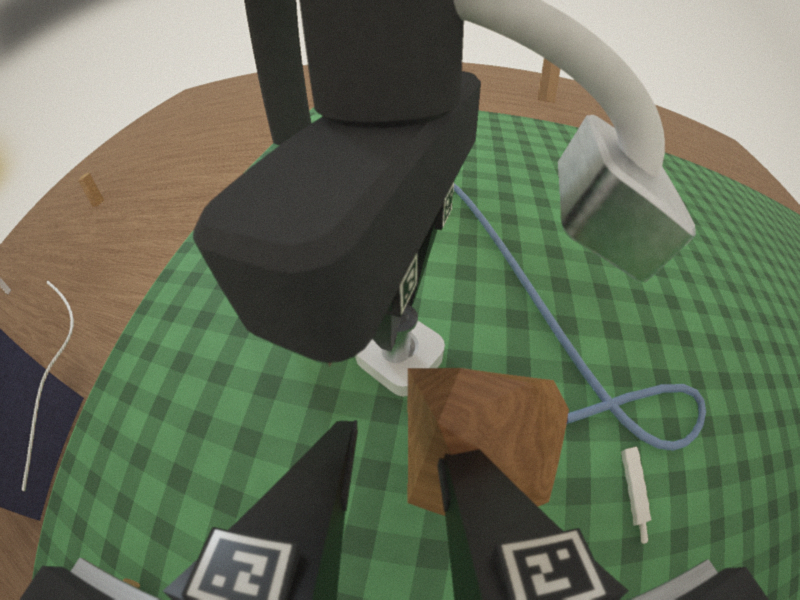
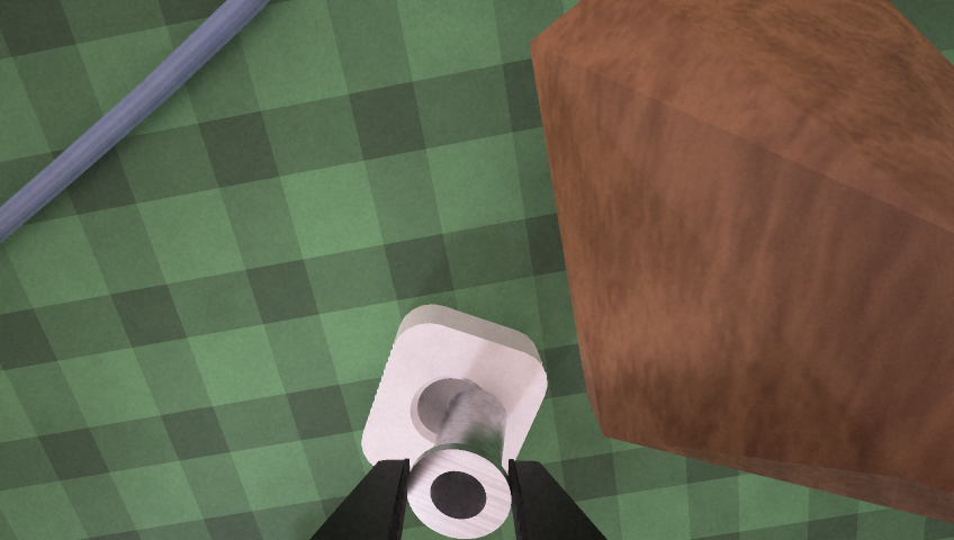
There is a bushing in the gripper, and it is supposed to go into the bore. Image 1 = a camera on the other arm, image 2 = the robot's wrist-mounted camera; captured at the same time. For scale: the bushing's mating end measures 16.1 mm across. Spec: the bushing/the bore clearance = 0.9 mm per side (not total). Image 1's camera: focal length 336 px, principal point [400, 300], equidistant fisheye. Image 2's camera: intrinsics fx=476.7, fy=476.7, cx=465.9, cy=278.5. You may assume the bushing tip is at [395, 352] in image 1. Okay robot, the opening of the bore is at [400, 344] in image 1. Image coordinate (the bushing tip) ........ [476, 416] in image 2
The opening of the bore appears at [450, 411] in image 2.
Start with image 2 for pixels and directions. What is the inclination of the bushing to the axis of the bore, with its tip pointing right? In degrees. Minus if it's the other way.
9
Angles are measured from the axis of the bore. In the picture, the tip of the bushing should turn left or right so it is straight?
left
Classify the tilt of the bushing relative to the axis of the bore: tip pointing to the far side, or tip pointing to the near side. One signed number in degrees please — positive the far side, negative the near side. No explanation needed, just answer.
0
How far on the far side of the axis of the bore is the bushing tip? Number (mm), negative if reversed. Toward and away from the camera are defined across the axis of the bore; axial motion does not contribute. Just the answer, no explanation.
0.5
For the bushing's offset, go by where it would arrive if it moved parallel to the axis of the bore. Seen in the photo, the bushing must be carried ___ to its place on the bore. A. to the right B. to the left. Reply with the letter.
B
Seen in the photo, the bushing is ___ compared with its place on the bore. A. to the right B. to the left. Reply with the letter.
A
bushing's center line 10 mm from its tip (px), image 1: [396, 340]
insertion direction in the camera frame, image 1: [0.03, 0.63, 0.78]
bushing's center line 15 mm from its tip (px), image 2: [468, 452]
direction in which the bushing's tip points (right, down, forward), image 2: [0.15, -0.27, 0.95]
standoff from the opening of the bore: 1.8 mm
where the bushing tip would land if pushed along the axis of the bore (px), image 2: [476, 412]
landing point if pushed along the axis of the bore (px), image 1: [395, 353]
